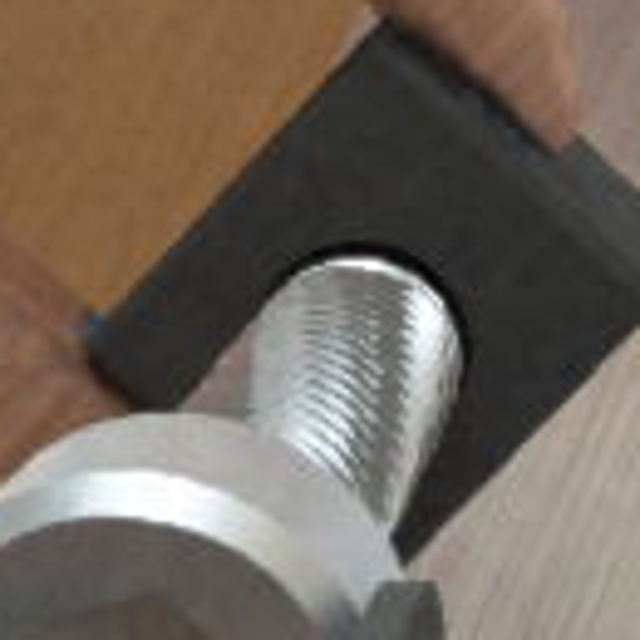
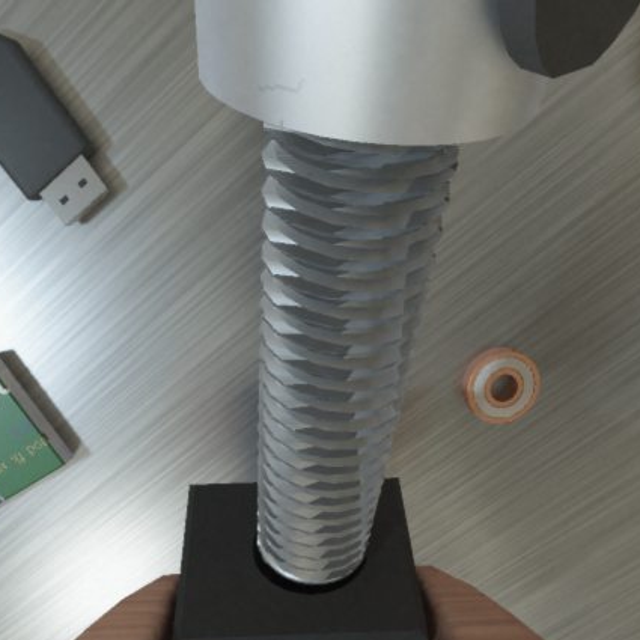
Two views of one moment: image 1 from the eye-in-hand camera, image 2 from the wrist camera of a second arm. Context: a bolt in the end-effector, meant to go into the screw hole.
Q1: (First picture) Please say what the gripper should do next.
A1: Swing the bolt's rear end 3° right and 3° up in the image, pivoting on its tip. Then guide it straight in.
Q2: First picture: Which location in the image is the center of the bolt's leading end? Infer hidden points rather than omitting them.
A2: (360, 356)
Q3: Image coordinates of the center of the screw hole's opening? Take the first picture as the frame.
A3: (361, 349)
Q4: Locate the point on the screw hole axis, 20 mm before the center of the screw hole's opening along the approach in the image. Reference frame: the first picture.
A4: (333, 400)
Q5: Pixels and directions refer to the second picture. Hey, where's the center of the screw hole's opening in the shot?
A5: (310, 545)
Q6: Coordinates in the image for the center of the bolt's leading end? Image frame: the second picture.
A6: (312, 541)
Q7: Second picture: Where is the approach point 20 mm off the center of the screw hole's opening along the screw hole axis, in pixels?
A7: (310, 466)
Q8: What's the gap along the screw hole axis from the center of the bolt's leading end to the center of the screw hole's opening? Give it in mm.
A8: 0.8 mm
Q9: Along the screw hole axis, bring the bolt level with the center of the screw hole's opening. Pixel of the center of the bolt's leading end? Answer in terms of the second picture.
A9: (312, 544)
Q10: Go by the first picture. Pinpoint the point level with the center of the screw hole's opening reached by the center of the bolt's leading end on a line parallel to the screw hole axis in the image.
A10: (361, 354)
